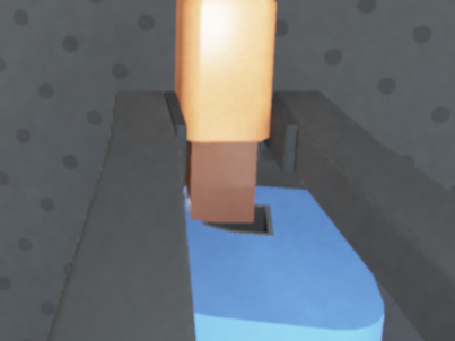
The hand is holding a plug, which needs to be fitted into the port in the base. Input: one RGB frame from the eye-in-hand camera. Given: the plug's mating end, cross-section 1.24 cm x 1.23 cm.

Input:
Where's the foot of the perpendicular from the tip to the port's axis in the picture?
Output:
(238, 194)
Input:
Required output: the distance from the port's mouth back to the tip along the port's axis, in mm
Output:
5.4 mm
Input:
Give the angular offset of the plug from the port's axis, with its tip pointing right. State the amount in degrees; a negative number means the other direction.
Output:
+1
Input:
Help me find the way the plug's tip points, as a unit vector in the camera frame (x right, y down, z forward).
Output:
[0.01, 0.97, 0.24]
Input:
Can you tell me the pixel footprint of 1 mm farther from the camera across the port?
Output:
2.1
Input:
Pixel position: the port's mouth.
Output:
(237, 217)
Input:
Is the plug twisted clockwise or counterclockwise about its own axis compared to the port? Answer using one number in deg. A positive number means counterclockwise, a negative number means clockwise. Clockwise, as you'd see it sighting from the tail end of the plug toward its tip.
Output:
+10
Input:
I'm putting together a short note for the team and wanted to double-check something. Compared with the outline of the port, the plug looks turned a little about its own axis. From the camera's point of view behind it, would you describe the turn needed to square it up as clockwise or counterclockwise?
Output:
Clockwise
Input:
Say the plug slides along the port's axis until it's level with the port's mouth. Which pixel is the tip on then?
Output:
(215, 233)
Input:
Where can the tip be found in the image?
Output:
(217, 209)
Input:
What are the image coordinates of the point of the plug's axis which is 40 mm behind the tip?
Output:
(223, 18)
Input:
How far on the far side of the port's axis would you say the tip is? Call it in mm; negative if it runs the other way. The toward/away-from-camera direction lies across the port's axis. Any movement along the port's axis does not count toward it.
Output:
-8.6
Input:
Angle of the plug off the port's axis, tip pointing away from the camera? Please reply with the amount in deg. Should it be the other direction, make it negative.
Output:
-1
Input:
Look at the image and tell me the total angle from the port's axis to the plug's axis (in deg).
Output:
1°
